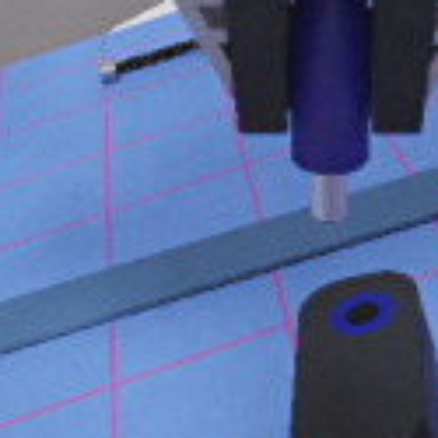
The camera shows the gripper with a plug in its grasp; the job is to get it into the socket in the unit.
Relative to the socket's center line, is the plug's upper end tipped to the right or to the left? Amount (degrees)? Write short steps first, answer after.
Bottom at (329, 216)
30 mm back along its center line: (330, 42)
If it were straight, that would be at (274, 49)
The difference has a component of 55.3 px to the right
At about 6.82 px/mm, that's 55.3 / 6.82 = 8.1 mm
Its upper end leans asin(8.1 / 30) = 16° that way, so its bottom points to the left
Final answer: right, 16°
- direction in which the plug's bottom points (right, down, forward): [-0.02, 0.89, 0.46]
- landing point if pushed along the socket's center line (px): (362, 314)
